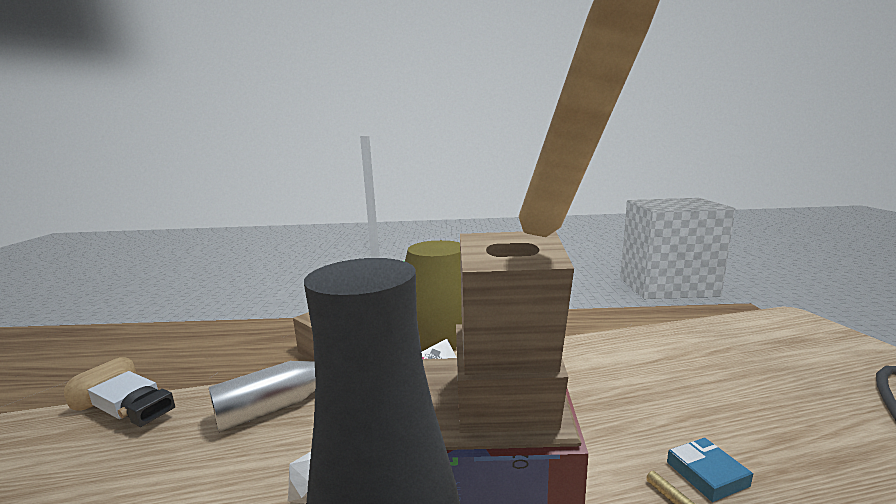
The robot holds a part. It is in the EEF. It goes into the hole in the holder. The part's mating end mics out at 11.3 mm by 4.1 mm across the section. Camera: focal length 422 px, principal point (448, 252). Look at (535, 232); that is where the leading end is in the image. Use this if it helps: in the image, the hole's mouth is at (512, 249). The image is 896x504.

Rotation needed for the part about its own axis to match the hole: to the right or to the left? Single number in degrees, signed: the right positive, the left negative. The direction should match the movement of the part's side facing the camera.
7
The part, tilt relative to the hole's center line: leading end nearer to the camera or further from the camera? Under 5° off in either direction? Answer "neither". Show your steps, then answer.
If it were straight, the part would be seen about 63° from end-on
It's seen about 53° from end-on
Its back end leans 63 - 53 = 10° nearer to the camera, so its leading end points further from the camera
Answer: further
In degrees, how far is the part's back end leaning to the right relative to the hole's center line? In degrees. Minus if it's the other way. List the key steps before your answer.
Leading end at (535, 232)
50 mm back along its center line: (616, 25)
If it were straight, that would be at (552, 13)
The difference has a component of 60.8 px to the right
At about 5.43 px/mm, that's 60.8 / 5.43 = 11.2 mm
Its back end leans asin(11.2 / 50) = 13° that way, so its leading end points to the left
Answer: 13
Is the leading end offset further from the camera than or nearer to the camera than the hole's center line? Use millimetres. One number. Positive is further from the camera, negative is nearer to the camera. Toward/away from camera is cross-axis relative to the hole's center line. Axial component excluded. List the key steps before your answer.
Leading end at (535, 232), hole at (512, 249)
Gap along the axis ≈ 5.7 mm
Pushed straight in, it lands at (533, 251)
Its miss has a component of 0.4 px nearer to the camera
Scale that way ≈ 1.85 px/mm
Offset = 0.4 / 1.85 = 0.2 mm
Answer: -0.2
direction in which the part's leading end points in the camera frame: [-0.15, 0.72, 0.68]
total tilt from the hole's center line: 17°
